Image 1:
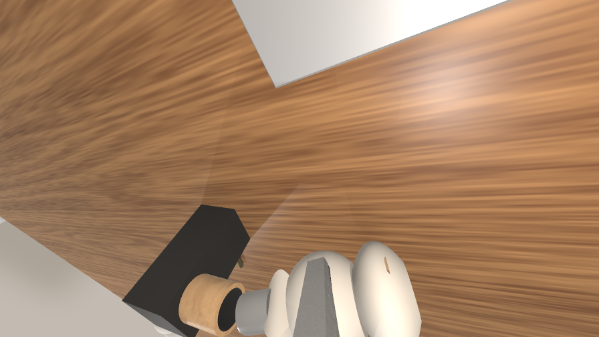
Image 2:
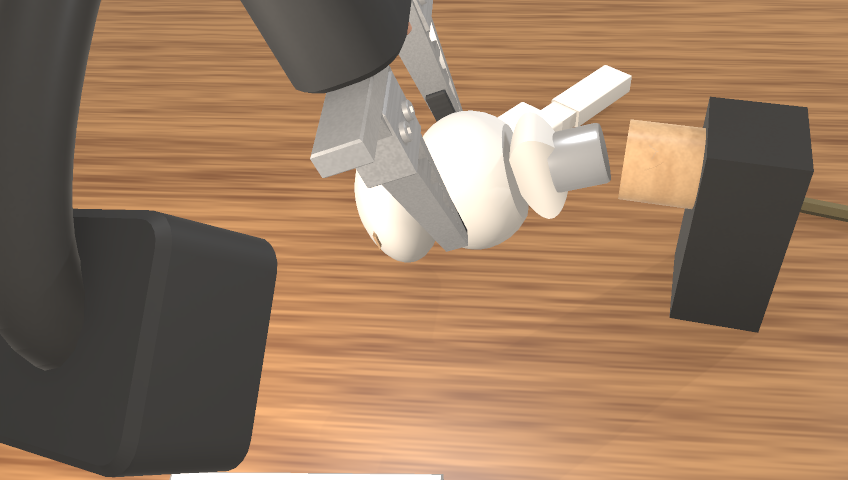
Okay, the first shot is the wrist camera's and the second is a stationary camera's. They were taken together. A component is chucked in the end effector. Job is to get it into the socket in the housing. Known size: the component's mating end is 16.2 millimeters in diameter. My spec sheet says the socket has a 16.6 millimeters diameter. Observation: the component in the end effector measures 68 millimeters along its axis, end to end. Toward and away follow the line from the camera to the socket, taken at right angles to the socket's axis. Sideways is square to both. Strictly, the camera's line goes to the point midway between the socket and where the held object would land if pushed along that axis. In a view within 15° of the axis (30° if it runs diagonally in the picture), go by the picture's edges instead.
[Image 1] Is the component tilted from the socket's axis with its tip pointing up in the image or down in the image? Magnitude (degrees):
Down, 19°
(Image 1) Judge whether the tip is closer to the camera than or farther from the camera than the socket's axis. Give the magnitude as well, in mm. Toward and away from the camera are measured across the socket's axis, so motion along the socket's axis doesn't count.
Farther, 3 mm
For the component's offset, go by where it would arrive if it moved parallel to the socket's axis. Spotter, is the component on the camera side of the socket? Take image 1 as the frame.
No
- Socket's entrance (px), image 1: (231, 308)
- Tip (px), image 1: (245, 313)
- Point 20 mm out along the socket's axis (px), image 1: (272, 322)
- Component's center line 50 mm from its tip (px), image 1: (362, 297)
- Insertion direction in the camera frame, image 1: [-0.92, -0.05, 0.38]
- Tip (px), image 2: (604, 152)
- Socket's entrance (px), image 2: (624, 159)
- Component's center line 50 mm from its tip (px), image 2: (426, 190)
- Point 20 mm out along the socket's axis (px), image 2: (547, 149)
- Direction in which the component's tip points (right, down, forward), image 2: [0.93, -0.18, -0.31]
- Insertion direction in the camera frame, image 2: [0.96, 0.15, -0.23]
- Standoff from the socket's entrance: 5 mm
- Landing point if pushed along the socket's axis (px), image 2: (625, 154)
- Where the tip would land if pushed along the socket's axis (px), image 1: (234, 310)
